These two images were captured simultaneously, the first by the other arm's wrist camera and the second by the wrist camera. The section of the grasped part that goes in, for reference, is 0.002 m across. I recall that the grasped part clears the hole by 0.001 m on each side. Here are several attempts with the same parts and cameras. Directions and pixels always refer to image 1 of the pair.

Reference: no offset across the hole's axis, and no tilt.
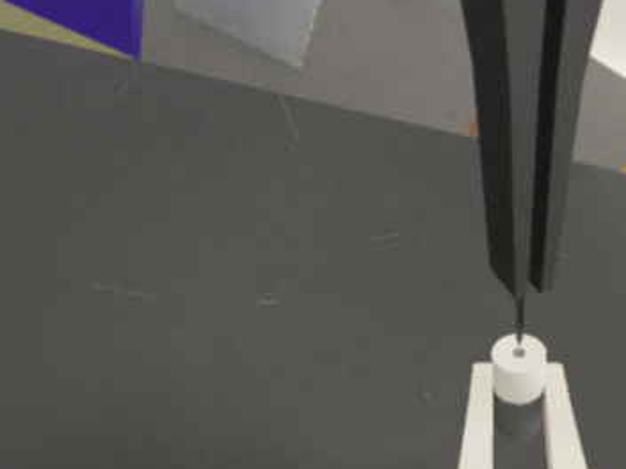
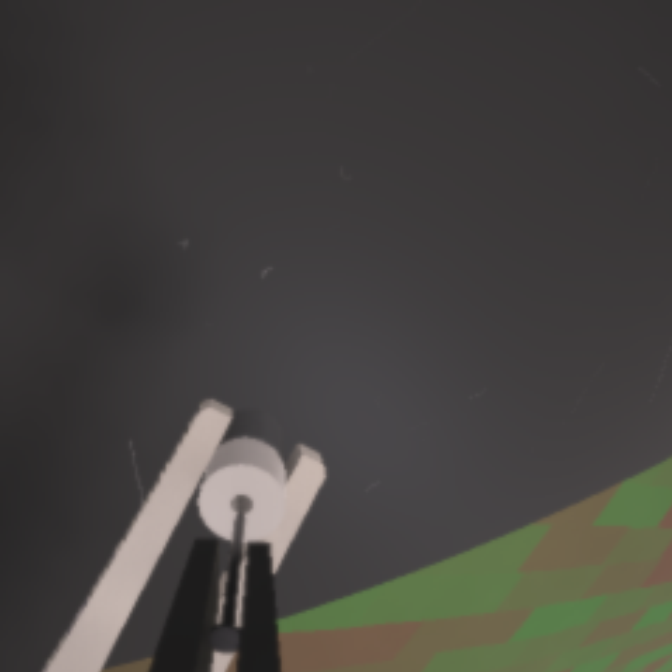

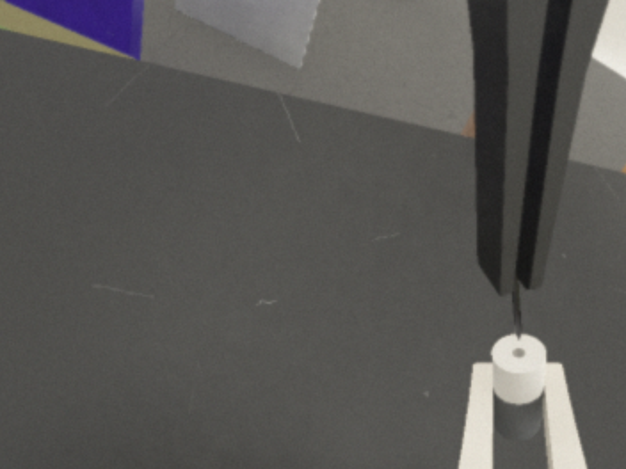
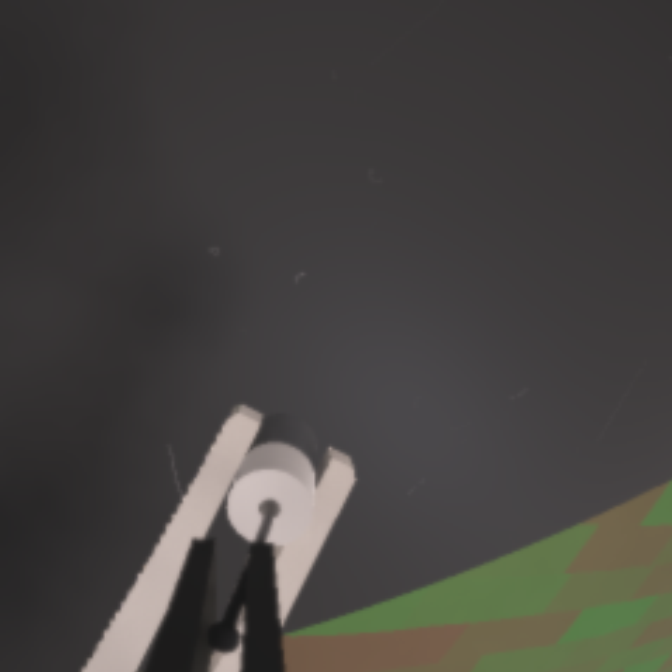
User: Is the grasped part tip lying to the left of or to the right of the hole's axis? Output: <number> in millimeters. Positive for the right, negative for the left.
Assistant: -0.1

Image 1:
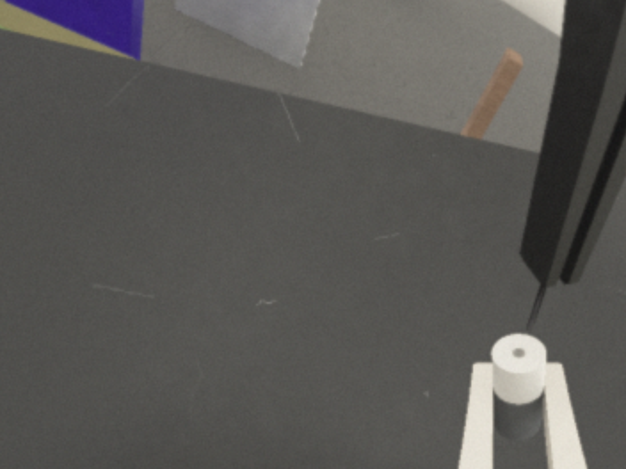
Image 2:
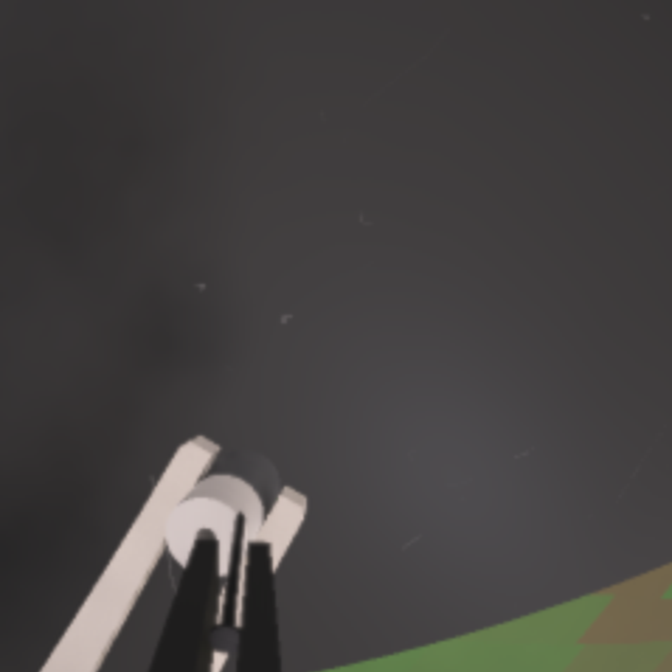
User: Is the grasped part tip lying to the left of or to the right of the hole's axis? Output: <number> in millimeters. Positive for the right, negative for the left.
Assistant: 2.5

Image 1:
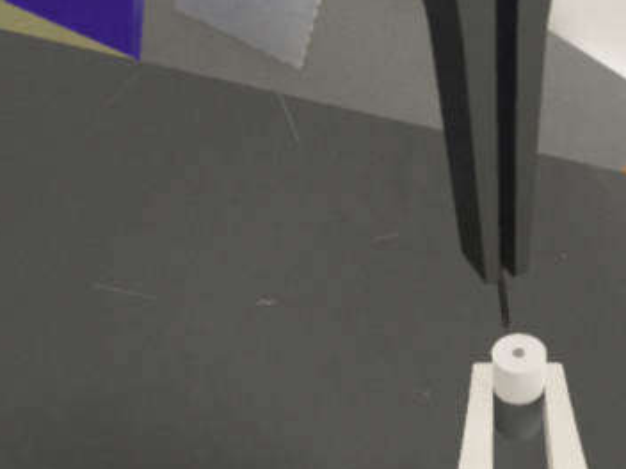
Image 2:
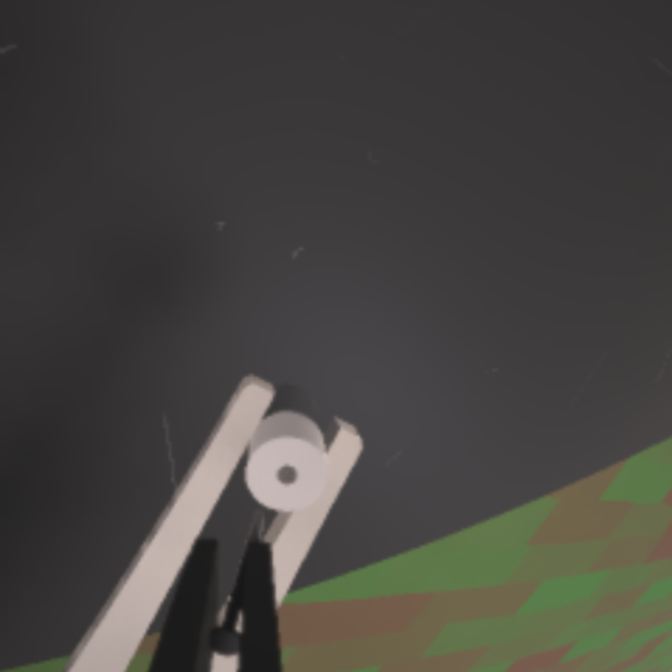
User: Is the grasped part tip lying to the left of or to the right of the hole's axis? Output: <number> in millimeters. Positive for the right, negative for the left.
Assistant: -3.4

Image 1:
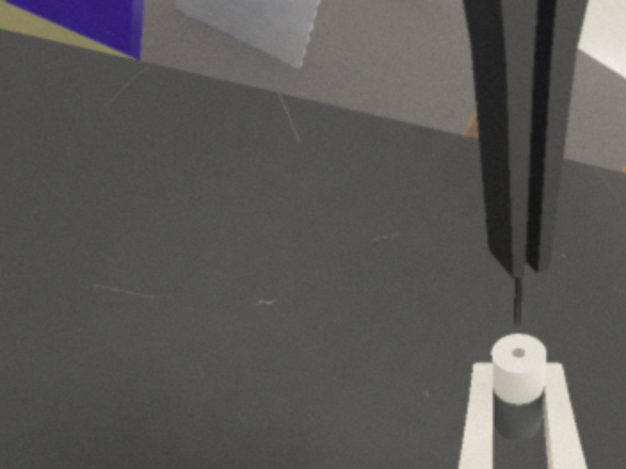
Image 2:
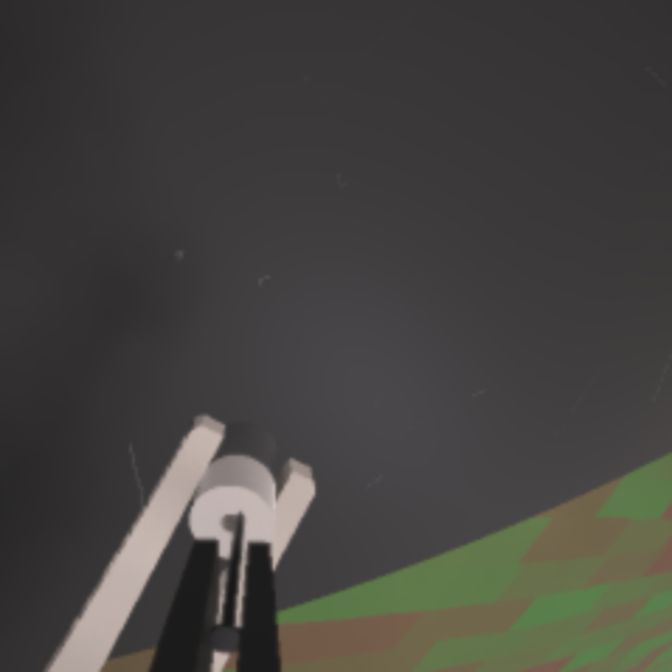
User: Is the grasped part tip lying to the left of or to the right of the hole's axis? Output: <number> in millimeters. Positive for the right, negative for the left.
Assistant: -0.7
